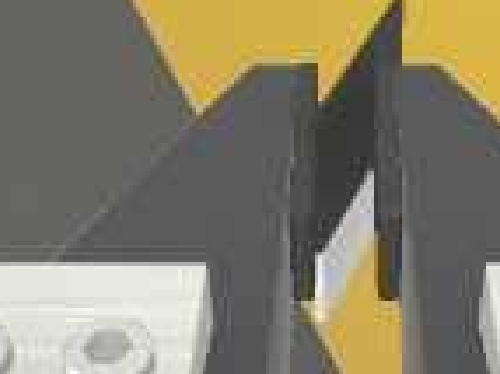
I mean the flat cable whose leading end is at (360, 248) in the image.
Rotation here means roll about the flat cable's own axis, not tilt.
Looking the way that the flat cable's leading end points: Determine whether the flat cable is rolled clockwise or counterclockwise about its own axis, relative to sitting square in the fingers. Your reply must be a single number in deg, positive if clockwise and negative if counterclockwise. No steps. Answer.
22

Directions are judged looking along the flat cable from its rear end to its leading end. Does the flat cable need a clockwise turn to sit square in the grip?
no

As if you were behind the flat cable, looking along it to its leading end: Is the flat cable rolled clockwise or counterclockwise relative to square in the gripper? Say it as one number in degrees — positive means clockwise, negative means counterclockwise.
22

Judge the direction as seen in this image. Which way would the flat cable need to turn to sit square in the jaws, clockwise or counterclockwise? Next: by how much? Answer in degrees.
22° counterclockwise
